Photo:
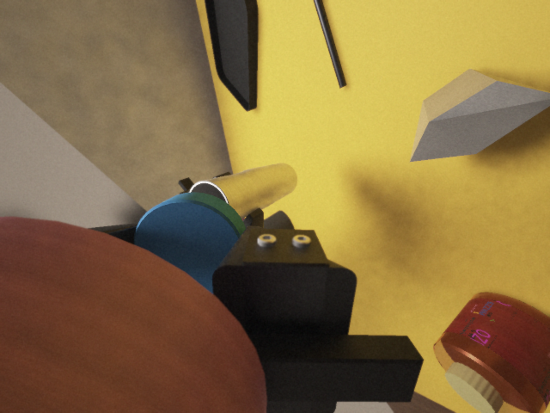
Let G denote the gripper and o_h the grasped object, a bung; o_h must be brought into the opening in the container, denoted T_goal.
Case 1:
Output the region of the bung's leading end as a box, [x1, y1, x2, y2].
[193, 200, 235, 239]
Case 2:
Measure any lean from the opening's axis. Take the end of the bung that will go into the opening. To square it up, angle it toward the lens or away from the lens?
Toward the lens
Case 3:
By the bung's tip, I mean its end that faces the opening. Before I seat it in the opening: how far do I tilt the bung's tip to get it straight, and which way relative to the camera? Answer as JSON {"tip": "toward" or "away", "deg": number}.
{"tip": "toward", "deg": 22}
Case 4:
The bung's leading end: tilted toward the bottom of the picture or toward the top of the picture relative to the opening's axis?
up
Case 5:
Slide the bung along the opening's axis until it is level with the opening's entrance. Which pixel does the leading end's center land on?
(227, 213)
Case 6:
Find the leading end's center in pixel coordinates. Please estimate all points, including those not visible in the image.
(214, 220)
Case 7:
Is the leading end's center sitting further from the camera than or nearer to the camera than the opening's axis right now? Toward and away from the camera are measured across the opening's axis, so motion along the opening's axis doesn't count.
nearer
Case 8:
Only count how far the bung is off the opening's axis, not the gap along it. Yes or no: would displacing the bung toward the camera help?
No
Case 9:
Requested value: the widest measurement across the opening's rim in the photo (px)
50 px
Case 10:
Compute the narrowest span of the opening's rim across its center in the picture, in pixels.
36 px
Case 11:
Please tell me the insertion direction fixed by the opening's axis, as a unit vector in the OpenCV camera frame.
[0.41, -0.25, 0.88]
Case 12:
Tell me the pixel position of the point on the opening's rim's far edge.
(192, 214)
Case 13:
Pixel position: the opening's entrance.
(207, 207)
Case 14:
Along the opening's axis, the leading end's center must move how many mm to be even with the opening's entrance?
12.8 mm
